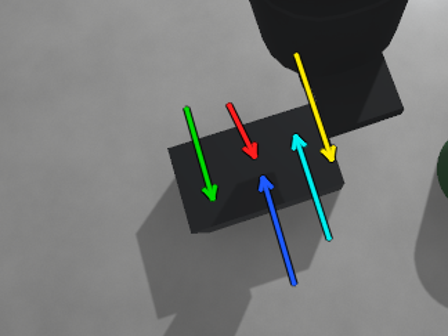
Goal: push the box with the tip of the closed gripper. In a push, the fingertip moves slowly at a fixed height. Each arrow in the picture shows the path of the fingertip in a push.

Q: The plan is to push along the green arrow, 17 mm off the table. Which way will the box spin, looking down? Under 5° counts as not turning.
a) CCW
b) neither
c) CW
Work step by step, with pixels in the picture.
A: The push goes from [186, 108] to [212, 198].
In the picture, it goes mostly down.
The center of mass is at [260, 170].
The push's line passes left of the center of mass.
Pushing down, left of the center of mass, turns it counterclockwise.
Answer: a
